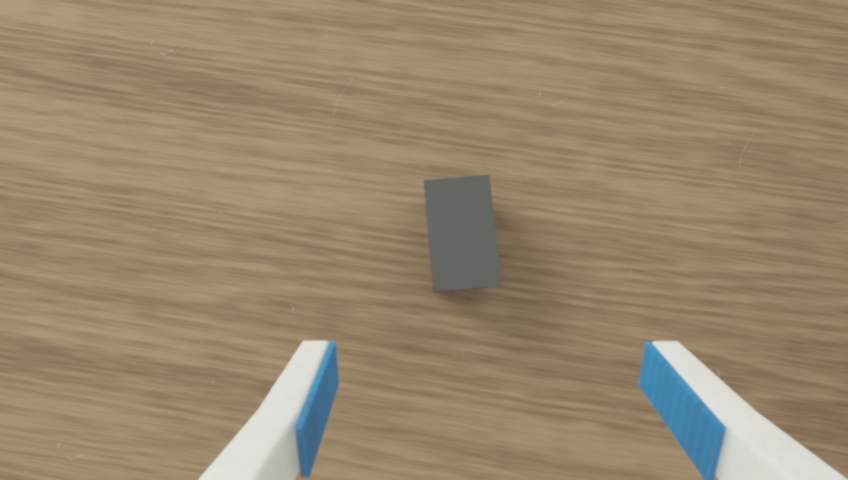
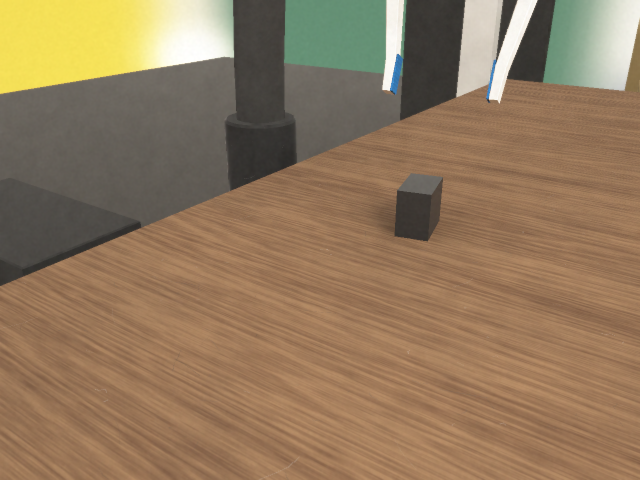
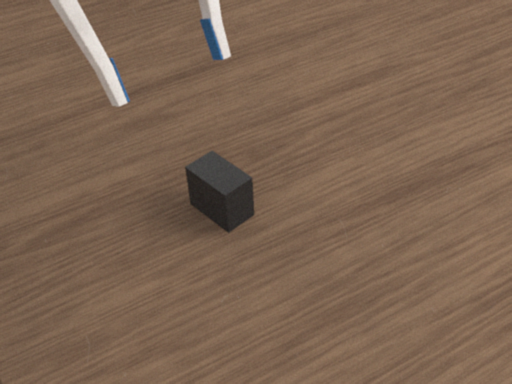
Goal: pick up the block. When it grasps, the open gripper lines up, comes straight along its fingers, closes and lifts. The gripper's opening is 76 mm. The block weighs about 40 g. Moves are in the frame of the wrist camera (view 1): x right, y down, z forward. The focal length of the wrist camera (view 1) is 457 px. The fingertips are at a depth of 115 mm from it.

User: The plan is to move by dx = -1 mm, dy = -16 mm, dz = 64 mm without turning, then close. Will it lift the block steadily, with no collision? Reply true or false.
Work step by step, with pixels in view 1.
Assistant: Open fingertips: (366, 278) and (560, 278)
Their height above the table: 36 mm
Way in: clear.
The fingers overlap it by 4 mm from their tips.
Width at the pads: 26 mm
Once gripped, the pads press on it about 5° from head-on.
Weight: about 40 g
Center of mass: (459, 238)
The pads can hold that.
Answer: true

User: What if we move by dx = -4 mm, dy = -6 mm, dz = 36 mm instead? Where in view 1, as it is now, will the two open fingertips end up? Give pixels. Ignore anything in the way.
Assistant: (346, 314) and (577, 314)

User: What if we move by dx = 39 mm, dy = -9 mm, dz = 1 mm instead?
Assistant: (489, 328) and (793, 328)

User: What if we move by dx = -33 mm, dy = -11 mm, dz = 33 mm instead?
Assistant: (255, 302) and (490, 302)

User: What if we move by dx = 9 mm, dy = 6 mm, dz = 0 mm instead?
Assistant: (372, 385) and (676, 386)

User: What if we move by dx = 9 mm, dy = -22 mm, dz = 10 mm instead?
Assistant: (377, 272) and (657, 271)

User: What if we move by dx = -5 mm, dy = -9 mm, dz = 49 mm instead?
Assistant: (349, 301) and (562, 301)

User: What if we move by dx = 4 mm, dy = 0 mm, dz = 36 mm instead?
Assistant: (370, 333) and (600, 333)
